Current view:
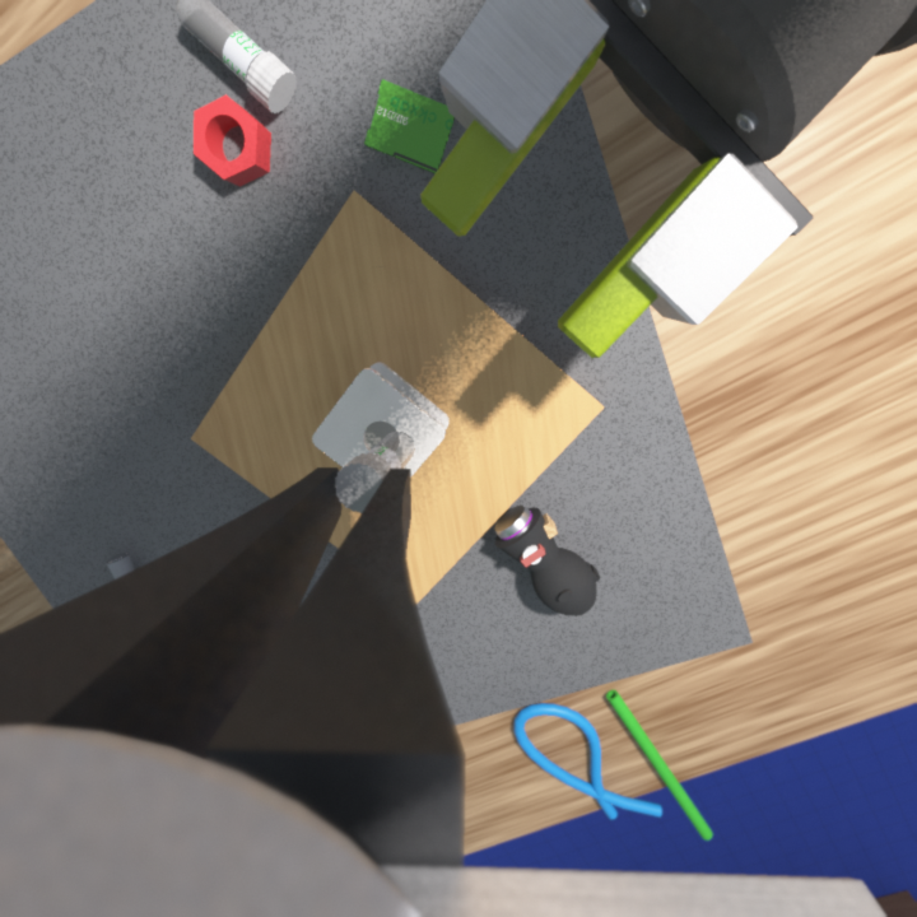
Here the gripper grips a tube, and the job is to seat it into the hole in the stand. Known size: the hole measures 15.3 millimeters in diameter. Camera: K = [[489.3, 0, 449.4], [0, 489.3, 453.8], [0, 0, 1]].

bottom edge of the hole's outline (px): (382, 456)
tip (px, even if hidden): (399, 447)
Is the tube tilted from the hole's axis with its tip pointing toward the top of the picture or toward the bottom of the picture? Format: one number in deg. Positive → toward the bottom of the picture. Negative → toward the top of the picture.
0
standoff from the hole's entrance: 11.7 mm
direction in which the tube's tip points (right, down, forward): [0.17, -0.30, 0.94]
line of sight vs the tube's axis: 23 degrees
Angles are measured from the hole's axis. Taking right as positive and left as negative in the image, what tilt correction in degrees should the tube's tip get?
-6°
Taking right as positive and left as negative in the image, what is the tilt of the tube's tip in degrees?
6°
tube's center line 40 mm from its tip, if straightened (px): (376, 483)
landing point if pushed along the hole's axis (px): (404, 439)
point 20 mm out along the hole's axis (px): (370, 453)
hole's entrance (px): (381, 439)
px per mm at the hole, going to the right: 2.4
